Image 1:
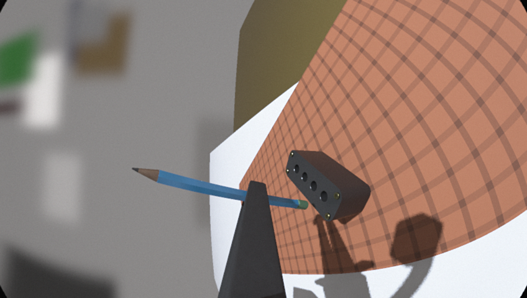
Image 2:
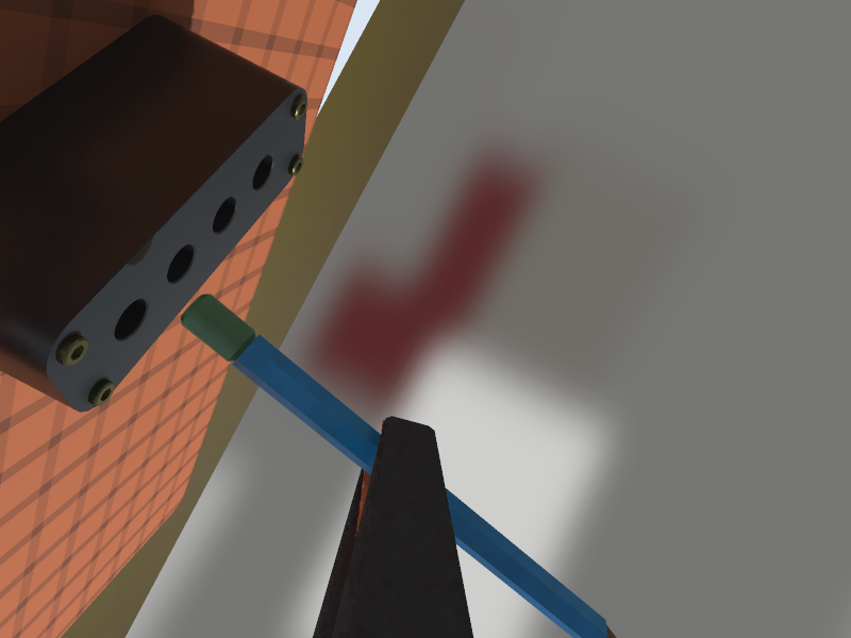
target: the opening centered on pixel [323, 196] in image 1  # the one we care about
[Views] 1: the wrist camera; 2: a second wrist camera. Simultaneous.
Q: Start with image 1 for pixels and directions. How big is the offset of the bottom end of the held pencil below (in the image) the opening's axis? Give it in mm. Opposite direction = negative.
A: 5.2

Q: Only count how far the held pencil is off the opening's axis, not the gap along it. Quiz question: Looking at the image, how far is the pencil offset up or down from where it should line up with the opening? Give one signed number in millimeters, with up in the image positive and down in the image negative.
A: -5.2 mm

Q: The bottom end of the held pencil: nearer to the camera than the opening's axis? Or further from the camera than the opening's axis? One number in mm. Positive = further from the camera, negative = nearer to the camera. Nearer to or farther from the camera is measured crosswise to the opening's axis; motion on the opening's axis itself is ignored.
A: 10.0

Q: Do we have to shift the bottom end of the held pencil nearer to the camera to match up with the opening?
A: Yes

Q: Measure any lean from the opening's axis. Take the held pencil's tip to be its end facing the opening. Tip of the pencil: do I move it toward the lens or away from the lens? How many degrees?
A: Toward the lens, 16°

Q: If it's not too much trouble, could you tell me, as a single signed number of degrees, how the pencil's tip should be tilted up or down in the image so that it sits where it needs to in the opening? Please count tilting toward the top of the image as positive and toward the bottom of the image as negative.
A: +10°

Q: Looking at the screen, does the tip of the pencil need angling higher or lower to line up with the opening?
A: Higher
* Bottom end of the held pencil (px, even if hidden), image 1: (305, 205)
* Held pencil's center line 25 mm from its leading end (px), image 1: (283, 202)
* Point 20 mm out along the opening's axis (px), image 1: (303, 198)
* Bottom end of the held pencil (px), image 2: (191, 305)
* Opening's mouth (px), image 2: (132, 319)
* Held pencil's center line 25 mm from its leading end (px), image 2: (296, 390)
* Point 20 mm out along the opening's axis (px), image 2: (221, 366)
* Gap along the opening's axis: 11.8 mm
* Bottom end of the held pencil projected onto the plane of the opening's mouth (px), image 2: (135, 276)
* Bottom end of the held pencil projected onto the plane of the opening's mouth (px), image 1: (316, 203)

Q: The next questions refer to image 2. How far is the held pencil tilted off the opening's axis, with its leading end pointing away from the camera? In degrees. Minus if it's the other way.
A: -15
